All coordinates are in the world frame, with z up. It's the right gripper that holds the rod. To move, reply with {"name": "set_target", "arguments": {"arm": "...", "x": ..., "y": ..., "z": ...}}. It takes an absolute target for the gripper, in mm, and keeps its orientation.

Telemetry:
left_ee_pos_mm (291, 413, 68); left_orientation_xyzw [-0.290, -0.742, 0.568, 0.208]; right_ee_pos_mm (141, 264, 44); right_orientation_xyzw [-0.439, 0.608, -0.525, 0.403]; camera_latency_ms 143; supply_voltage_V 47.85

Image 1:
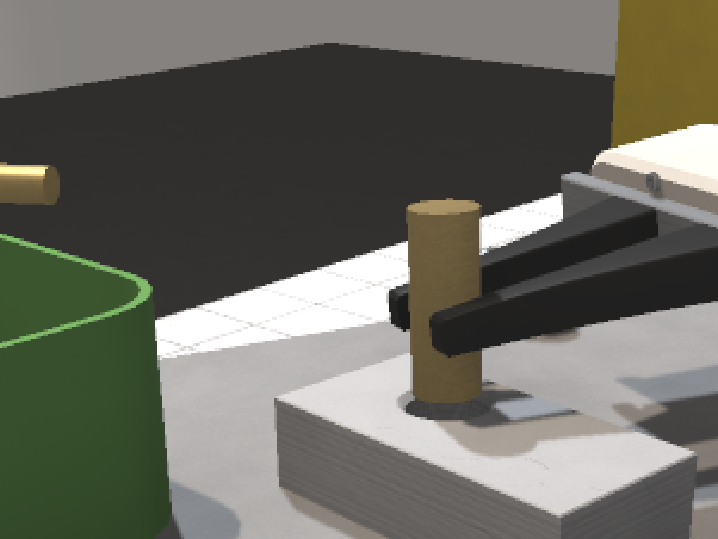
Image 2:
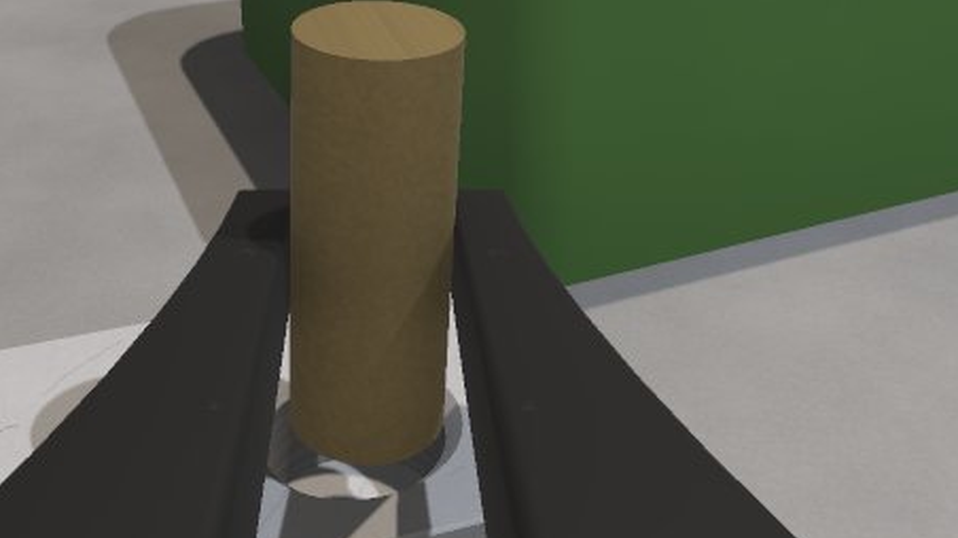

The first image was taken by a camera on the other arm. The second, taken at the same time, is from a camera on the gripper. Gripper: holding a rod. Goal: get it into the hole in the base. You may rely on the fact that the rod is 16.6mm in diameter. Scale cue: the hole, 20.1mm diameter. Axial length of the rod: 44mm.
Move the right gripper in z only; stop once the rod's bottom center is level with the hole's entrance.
{"name": "set_target", "arguments": {"arm": "right", "x": 141, "y": 264, "z": 42}}
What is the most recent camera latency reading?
143 ms
